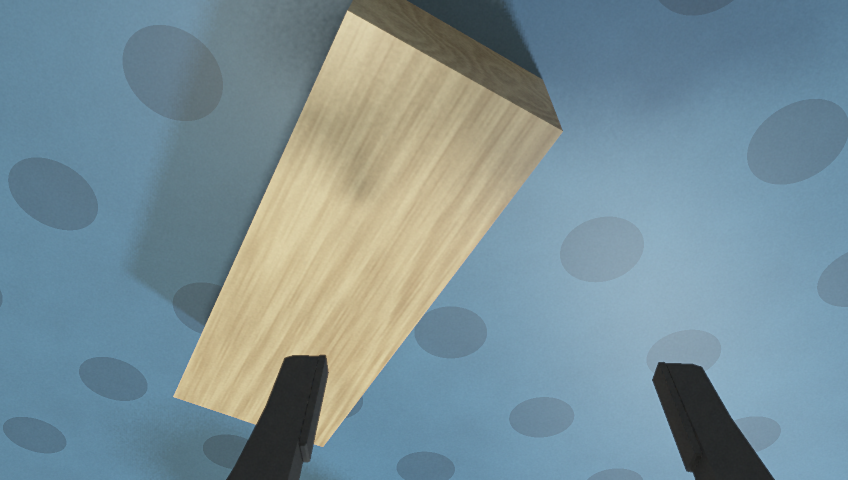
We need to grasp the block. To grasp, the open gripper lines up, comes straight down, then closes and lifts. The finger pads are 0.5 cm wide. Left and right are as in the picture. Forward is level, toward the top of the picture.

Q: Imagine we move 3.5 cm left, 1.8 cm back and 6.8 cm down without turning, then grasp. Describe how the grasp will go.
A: A finger hits the block on the way in.

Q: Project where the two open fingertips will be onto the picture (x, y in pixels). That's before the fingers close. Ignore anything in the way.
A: (255, 228) and (453, 231)
